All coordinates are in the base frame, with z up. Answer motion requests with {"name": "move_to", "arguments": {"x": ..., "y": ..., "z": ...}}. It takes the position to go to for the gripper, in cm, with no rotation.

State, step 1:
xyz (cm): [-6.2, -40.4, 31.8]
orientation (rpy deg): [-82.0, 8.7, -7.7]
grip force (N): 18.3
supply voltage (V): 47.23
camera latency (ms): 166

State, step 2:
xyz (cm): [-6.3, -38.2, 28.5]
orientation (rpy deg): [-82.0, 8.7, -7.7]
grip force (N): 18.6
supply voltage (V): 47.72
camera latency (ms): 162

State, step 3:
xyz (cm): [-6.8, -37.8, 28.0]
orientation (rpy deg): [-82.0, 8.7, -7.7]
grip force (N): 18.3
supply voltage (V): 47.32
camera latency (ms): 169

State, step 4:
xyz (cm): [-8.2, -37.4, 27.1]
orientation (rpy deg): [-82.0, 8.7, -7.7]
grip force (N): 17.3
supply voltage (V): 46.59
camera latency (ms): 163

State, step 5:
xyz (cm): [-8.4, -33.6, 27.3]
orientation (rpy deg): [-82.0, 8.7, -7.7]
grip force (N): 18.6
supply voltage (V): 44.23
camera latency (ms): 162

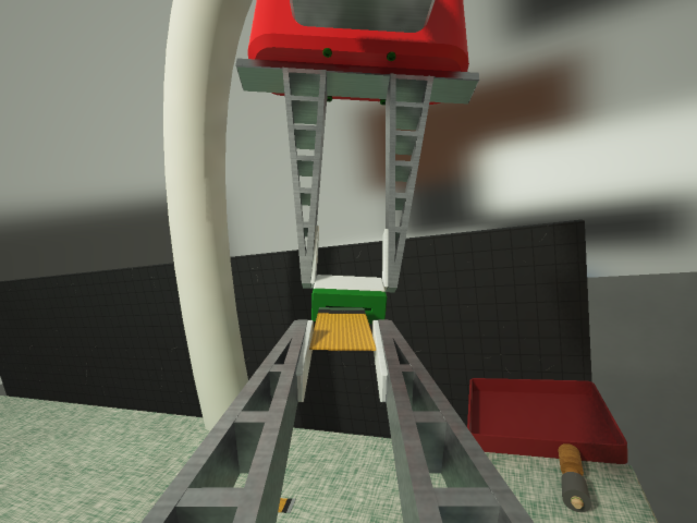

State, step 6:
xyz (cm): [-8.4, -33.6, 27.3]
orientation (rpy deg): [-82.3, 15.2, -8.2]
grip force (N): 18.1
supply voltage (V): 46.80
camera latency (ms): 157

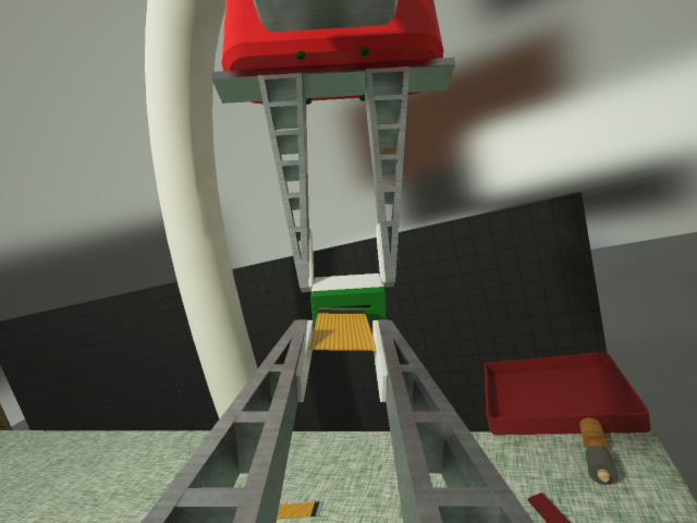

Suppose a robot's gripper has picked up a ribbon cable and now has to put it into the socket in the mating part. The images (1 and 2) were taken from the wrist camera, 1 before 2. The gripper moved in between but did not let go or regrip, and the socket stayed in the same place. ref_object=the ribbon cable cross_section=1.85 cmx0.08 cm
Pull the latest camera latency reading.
157 ms
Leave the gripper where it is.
{"name": "move_to", "arguments": {"x": -8.4, "y": -33.6, "z": 27.3}}
